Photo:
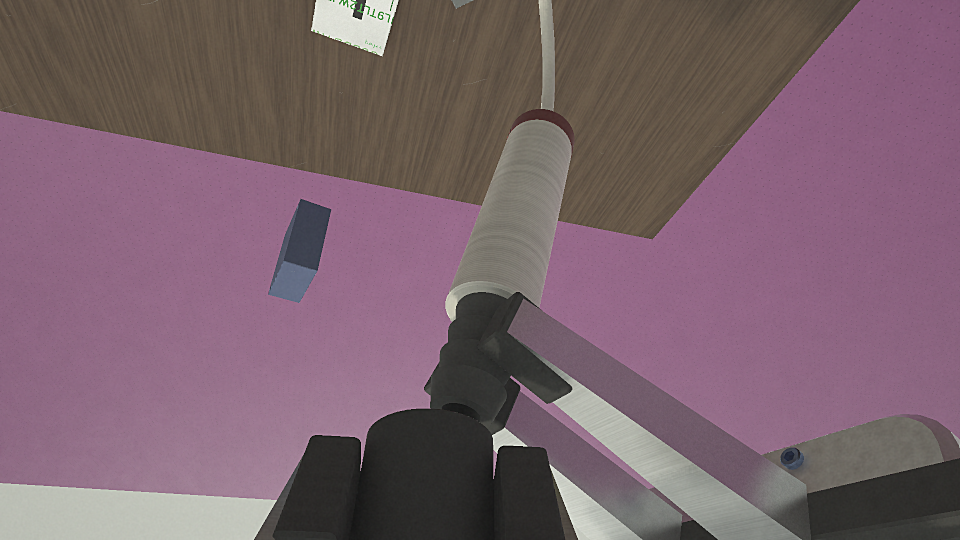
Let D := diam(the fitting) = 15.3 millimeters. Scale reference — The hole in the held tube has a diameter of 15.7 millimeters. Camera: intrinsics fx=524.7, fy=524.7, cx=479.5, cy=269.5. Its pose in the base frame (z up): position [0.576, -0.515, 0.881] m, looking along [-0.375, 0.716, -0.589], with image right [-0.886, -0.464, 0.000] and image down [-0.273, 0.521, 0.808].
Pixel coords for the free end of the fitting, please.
(460, 414)
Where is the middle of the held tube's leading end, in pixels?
(430, 439)
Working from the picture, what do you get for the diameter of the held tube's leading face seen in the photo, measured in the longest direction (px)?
126
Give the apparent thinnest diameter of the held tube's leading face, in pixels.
59
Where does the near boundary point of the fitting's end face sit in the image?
(465, 399)
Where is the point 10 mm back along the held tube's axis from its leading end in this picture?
(425, 500)
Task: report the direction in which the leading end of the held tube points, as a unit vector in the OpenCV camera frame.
[0.01, -0.71, 0.70]
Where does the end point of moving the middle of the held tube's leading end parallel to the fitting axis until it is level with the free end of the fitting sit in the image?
(444, 395)
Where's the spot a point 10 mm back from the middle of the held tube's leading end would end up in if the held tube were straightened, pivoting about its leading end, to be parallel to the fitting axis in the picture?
(411, 498)
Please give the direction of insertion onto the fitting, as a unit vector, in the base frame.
[-0.28, 0.03, -0.96]
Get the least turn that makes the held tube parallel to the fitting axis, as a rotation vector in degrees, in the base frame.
[-5, 12, 2]
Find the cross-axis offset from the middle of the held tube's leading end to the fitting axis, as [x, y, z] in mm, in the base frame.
[-4.8, 3.3, 1.5]
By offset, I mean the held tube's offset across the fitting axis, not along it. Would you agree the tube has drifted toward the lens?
Yes
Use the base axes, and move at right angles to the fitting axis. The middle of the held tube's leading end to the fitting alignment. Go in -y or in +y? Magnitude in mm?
3.3 mm +y
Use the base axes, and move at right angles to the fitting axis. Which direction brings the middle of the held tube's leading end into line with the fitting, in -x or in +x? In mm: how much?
4.8 mm -x
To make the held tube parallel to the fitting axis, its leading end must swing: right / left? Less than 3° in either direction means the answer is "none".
right
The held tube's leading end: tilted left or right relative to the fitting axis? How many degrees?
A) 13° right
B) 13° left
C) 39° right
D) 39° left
B
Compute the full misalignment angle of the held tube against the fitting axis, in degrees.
13
